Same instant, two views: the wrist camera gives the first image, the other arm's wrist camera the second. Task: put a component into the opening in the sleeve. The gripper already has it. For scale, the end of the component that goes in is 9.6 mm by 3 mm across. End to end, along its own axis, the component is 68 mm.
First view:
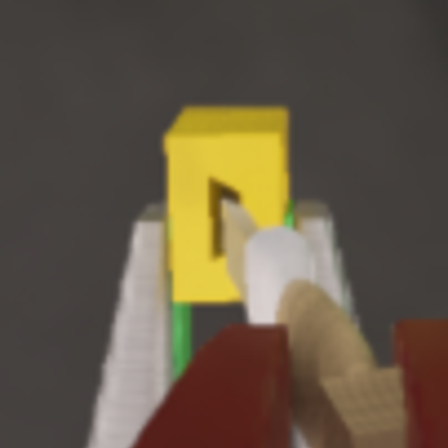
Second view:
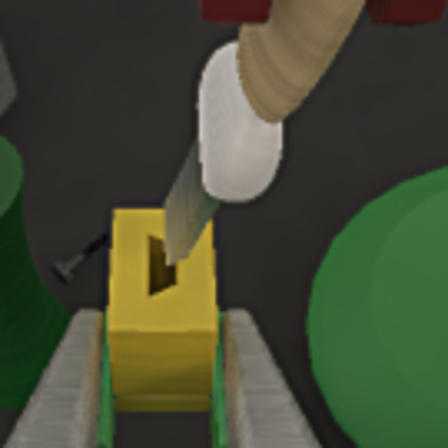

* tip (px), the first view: (235, 232)
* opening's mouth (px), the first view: (225, 219)
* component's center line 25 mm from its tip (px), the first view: (283, 312)
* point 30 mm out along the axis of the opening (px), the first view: (205, 279)
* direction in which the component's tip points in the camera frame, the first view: [-0.27, -0.34, 0.90]
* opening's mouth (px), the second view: (162, 264)
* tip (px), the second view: (174, 238)
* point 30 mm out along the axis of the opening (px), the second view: (162, 97)
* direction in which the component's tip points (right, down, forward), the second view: [-0.27, 0.69, 0.67]
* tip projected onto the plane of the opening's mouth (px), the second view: (174, 266)
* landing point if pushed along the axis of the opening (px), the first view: (238, 221)
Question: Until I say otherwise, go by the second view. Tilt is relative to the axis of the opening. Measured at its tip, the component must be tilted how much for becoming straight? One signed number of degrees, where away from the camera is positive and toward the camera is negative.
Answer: -8°
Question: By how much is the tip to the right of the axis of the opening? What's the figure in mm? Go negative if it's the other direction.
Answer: 1.6
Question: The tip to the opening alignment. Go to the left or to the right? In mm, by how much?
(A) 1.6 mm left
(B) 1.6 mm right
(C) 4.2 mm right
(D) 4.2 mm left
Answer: A
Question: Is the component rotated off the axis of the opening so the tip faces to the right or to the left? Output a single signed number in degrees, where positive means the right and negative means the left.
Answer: -16
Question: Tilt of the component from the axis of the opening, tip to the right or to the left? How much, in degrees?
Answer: 16° left
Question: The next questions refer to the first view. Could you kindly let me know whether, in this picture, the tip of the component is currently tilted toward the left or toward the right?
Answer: The tip is tilted toward the left.
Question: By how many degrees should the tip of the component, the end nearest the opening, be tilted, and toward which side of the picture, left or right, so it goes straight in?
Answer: 16° to the right
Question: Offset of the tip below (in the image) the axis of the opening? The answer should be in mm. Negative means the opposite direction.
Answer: 0.4
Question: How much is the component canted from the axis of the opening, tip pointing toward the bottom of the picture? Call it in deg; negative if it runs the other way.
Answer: -7
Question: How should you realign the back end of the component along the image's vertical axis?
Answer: Tilt it up
